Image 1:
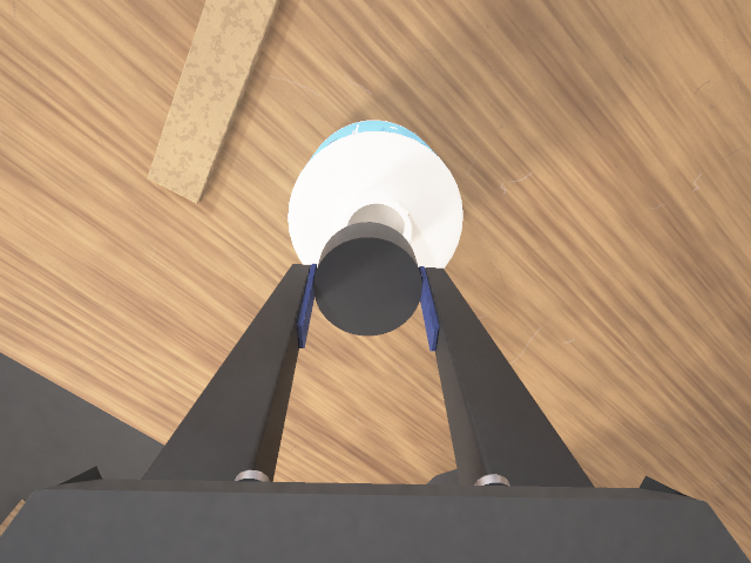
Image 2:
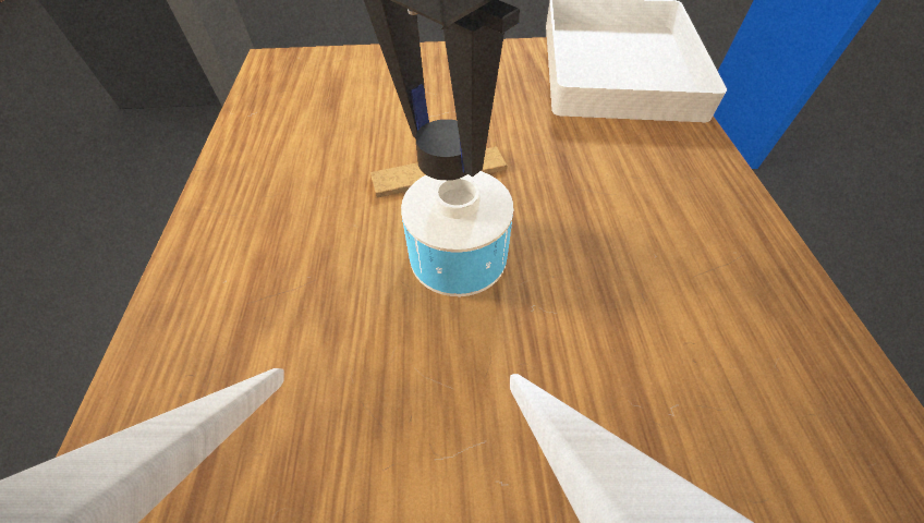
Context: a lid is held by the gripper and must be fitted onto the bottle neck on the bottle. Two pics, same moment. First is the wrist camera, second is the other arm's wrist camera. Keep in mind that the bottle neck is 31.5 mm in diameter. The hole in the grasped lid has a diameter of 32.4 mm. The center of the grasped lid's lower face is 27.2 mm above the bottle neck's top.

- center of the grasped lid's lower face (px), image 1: (367, 269)
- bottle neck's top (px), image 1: (376, 233)
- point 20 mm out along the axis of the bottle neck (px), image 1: (377, 249)
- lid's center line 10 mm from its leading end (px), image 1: (367, 279)
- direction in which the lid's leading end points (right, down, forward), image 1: [0.00, -0.41, 0.91]
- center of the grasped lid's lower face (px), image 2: (446, 161)
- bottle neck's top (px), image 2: (457, 191)
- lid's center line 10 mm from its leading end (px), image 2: (446, 148)
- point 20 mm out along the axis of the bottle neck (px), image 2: (456, 169)
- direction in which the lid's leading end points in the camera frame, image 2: [0.00, 0.61, 0.79]
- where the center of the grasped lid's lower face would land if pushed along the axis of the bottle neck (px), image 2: (448, 192)
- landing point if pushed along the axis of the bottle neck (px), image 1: (367, 244)
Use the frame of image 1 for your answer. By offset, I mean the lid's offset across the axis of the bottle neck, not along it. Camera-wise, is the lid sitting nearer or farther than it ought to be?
farther
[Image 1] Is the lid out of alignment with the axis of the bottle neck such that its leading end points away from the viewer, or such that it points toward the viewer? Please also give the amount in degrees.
1 deg away
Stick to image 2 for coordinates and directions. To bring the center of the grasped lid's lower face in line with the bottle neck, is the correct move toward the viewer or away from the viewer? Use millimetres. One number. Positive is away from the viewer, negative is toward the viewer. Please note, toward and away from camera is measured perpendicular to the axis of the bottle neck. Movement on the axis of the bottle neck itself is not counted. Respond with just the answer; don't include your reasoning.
+0.7
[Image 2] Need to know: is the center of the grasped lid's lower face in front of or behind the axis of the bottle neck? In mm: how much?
0.7 mm in front
